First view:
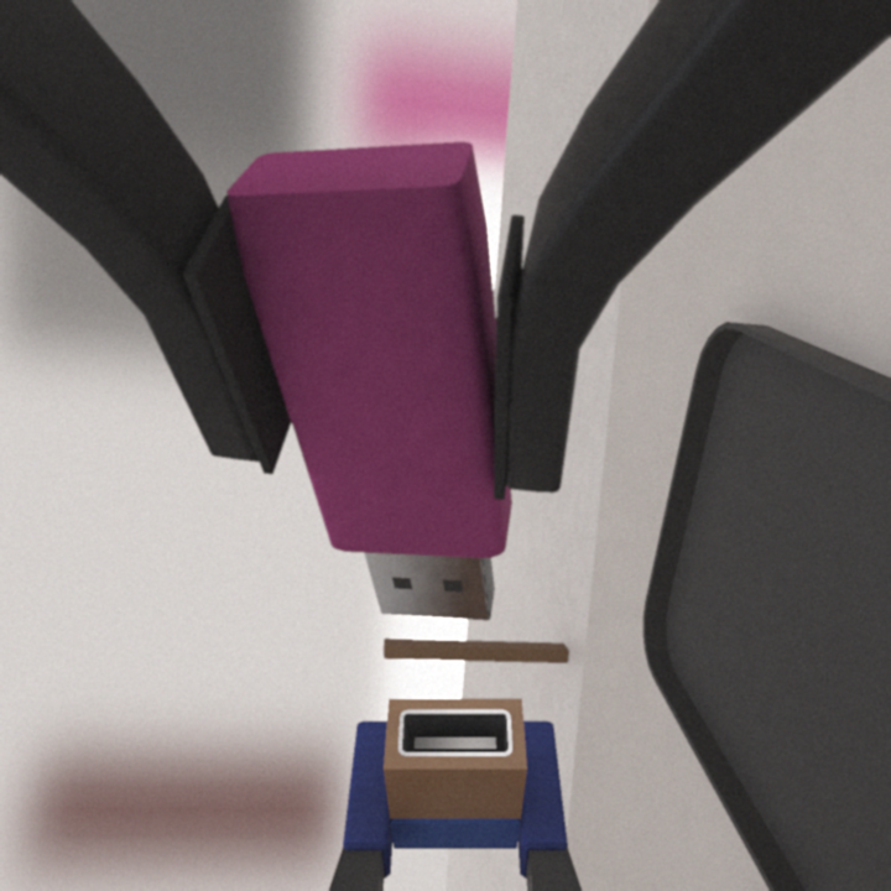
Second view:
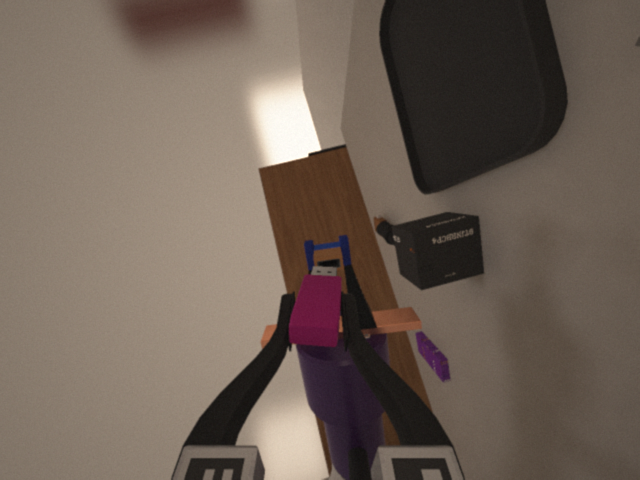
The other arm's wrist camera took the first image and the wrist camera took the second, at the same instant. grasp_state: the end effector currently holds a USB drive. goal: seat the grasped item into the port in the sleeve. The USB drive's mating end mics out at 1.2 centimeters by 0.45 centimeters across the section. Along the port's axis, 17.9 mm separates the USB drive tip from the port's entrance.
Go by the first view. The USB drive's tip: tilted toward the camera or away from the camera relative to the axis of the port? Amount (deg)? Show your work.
Tip at (438, 601)
30 mm back along its center line: (393, 376)
If it were straight, that would be at (432, 377)
The difference has a component of 2.5 px away from the camera
At about 7.12 px/mm, that's 2.5 / 7.12 = 0.4 mm
Its tail end leans asin(0.4 / 30) = 1° that way, so its tip points toward the camera
Answer: toward, 1 deg

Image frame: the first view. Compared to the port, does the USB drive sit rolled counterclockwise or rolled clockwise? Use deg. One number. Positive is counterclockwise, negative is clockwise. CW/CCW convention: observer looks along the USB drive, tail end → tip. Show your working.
Across its tip, its midline runs from (384, 598) to (493, 604)
Matched to the port, that would run from (383, 605) to (493, 597)
So it's rolled about 9° clockwise
Answer: -9

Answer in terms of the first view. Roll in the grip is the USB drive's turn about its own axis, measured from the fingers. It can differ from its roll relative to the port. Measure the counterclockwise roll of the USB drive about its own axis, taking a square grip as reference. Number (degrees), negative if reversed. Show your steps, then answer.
Across its tip, its midline runs from (384, 598) to (493, 604)
Square in the fingers, that would run from (384, 598) to (493, 604)
So it's rolled about 0°
Answer: 0

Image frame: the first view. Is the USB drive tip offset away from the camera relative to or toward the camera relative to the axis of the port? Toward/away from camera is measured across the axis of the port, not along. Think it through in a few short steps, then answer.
The first view: tip at (438, 601), port at (455, 732)
The second view: tip at (325, 270), port at (328, 264)
Let g be the gap along the axis, d the offset away from the first view's camera, and s the offset to the right in the first view
s ≈ -1.7 mm
In the first view it looks 13.3 mm out along the axis: 0.48 g + 0.88 d + 0.02 s = 13.3
In the second view it looks 3.0 mm out along the axis: 0.43 g - 0.9 d - 0.07 s = 3.0
Solving: g = 17.9 mm, d = 5.4 mm
Answer: away

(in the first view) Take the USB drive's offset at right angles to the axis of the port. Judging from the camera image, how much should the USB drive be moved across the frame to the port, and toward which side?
1.7 mm toward the right

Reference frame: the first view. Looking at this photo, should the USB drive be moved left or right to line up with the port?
It should be moved right.

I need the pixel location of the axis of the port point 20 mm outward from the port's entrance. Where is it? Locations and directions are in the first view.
(455, 632)

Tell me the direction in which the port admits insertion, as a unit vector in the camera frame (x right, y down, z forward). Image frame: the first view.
[0.00, 0.75, 0.66]

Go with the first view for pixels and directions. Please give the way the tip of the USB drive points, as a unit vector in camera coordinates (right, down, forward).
[0.11, 0.75, 0.65]

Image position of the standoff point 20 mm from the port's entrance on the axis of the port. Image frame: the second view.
(330, 281)

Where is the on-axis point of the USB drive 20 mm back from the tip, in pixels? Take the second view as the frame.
(321, 291)

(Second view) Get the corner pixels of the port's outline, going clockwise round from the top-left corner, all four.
(317, 262), (339, 258), (340, 266), (318, 269)

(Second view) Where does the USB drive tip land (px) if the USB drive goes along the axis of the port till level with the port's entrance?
(324, 256)

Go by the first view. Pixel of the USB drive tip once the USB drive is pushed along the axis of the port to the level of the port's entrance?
(440, 691)

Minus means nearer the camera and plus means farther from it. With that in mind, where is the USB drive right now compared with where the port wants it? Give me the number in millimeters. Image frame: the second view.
-5.3 mm

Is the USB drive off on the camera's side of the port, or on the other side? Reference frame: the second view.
the camera's side

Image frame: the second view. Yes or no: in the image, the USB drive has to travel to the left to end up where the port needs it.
No

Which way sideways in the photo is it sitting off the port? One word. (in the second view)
left
